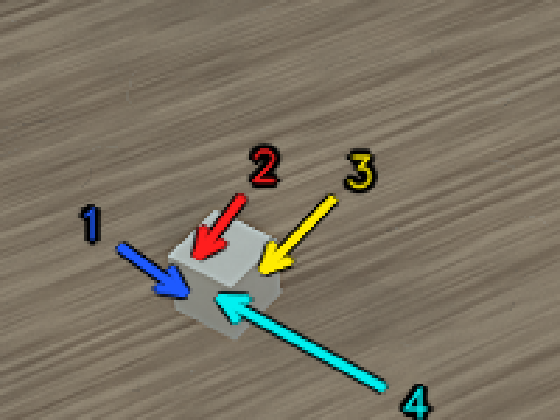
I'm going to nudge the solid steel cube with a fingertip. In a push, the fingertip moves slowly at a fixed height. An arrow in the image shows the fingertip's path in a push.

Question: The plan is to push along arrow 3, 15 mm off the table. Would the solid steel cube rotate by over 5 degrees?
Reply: Yes.
